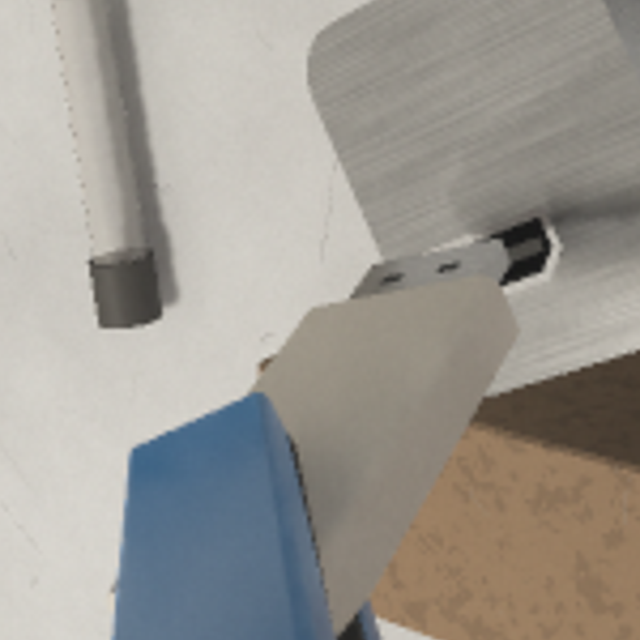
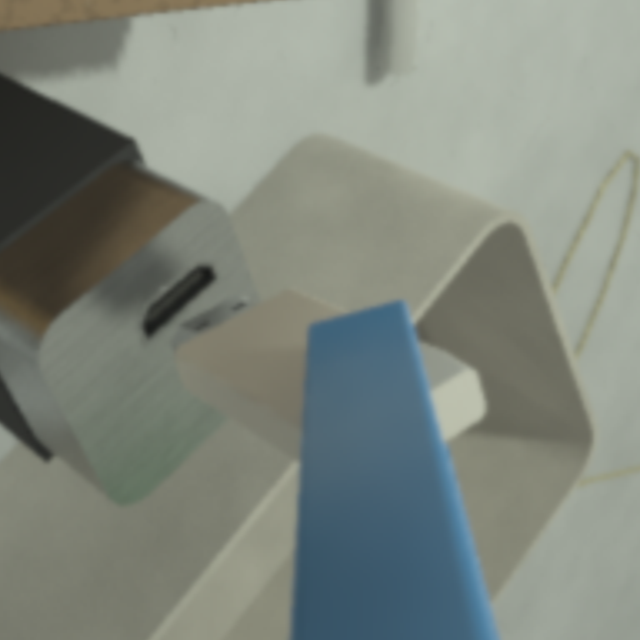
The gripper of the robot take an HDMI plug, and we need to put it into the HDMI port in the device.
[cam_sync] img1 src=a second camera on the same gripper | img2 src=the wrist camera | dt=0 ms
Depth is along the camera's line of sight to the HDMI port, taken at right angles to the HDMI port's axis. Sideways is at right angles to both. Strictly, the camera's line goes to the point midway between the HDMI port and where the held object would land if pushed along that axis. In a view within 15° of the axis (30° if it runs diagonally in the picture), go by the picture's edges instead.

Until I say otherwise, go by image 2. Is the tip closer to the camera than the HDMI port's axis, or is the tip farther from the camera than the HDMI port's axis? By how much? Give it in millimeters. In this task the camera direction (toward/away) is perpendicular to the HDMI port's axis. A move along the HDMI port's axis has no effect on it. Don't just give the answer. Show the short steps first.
Image 2: tip at (211,322), HDMI port at (177,297)
Image 1: tip at (445,270), HDMI port at (493,262)
Let g be the gap along the axis, d the offset away from image 2's camera, and s the offset downward in image 2
s ≈ 0.6 mm
In image 2 it looks 6.2 mm out along the axis: 0.74 g + 0.67 d = 6.2
In image 1 it looks -1.3 mm across the axis (down is positive): -0.93 d - 0.37 s = -1.3
Solving: g = 7.3 mm, d = 1.2 mm
So: 1.2 mm farther

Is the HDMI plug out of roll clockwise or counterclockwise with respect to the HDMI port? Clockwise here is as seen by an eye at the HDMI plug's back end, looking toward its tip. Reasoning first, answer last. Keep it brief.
Across its tip, its midline runs from (170,344) to (251,302)
Matched to the HDMI port, that would run from (174,352) to (248,294)
So it's rolled about 11° clockwise
So: Clockwise

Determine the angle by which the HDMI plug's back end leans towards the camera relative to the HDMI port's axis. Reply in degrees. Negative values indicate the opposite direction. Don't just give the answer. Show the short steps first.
Tip at (211,322)
20 mm back along its center line: (279,358)
If it were straight, that would be at (308,381)
The difference has a component of 29.3 px closer to the camera
At about 4.4 px/mm, that's 29.3 / 4.4 = 6.7 mm
Its back end leans asin(6.7 / 20) = 20° that way, so its tip points farther from the camera
So: +20
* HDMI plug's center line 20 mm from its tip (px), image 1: (367,387)
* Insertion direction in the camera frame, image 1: [0.70, -0.23, 0.68]
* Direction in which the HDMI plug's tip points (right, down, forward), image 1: [0.47, -0.46, 0.75]
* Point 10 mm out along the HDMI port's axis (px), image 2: (221,324)
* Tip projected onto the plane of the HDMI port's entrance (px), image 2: (180,303)
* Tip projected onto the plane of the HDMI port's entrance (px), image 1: (488,249)
